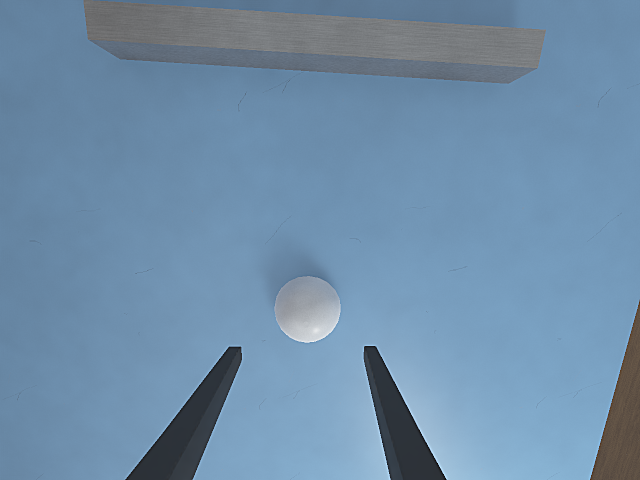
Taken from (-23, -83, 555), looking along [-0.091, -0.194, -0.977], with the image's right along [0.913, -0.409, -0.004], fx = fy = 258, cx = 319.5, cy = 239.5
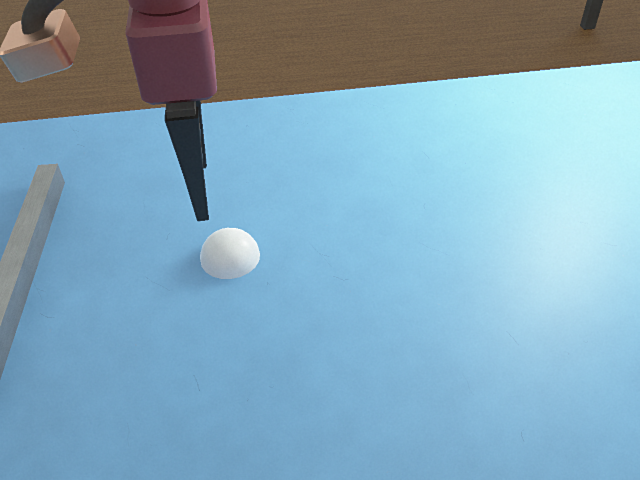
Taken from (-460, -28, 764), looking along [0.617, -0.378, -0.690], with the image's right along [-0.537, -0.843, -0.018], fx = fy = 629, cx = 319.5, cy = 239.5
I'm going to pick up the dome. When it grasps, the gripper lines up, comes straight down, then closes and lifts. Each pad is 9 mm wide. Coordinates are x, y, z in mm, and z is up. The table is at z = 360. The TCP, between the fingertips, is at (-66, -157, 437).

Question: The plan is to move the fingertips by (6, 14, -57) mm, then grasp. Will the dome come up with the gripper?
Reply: No.

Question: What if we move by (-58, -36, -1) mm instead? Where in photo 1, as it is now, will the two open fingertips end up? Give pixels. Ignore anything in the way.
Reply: (181, 439) and (292, 439)

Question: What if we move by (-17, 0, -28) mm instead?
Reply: (230, 334) and (330, 333)

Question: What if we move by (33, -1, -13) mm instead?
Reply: (302, 318) and (416, 317)

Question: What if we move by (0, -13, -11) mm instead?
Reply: (258, 358) and (369, 358)

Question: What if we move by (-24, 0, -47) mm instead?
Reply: (232, 321) and (321, 321)

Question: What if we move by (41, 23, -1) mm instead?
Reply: (294, 283) and (423, 282)
